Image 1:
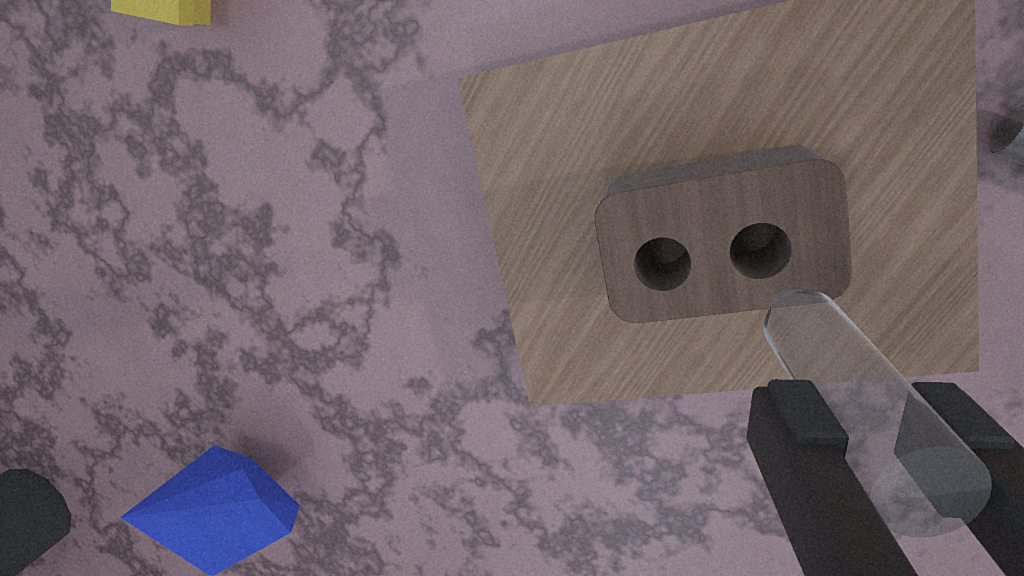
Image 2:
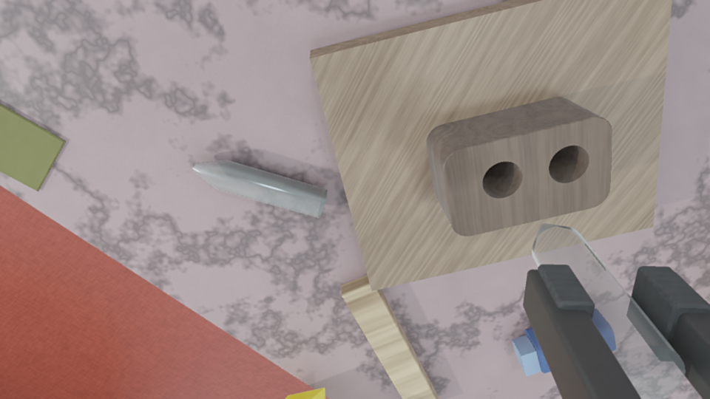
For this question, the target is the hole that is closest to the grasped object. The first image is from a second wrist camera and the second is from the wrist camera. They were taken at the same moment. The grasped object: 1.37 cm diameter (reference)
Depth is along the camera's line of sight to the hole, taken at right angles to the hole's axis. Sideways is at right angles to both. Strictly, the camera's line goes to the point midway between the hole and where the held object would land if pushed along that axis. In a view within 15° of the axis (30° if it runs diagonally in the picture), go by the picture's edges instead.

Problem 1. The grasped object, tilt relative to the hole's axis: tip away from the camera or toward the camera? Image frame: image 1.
toward
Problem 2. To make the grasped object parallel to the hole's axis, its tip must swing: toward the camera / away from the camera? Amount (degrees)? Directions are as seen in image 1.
away, 8°
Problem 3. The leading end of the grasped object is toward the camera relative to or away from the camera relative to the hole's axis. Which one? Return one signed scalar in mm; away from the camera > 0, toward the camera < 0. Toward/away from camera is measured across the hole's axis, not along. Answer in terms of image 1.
0
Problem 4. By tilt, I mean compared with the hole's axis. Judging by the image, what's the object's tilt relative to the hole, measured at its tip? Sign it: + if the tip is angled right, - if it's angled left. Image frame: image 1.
-6°
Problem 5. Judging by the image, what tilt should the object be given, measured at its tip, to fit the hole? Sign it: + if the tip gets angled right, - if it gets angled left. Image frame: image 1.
6°
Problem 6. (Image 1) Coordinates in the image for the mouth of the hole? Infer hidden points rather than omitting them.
(760, 251)
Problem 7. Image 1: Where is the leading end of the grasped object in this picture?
(781, 297)
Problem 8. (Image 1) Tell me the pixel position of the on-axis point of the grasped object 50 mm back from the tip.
(896, 449)
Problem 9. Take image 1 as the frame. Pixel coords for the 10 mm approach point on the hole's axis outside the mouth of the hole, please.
(765, 262)
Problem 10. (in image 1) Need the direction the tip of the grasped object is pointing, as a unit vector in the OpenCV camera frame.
[0.08, -0.39, 0.92]
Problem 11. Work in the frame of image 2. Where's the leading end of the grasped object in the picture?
(544, 228)
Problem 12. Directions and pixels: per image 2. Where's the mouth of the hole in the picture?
(502, 180)
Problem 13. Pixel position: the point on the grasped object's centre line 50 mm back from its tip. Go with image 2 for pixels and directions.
(620, 343)
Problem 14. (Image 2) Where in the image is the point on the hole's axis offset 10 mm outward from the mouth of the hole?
(512, 192)
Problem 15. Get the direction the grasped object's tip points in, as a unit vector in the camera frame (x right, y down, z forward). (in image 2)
[0.08, -0.39, 0.92]
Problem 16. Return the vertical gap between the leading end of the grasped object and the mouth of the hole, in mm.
35 mm
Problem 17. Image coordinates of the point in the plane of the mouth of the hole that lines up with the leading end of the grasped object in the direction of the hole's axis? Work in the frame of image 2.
(502, 180)
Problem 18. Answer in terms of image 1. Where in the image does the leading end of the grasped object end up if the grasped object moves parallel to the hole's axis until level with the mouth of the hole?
(760, 251)
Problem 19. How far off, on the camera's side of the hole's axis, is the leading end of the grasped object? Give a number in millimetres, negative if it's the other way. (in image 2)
0
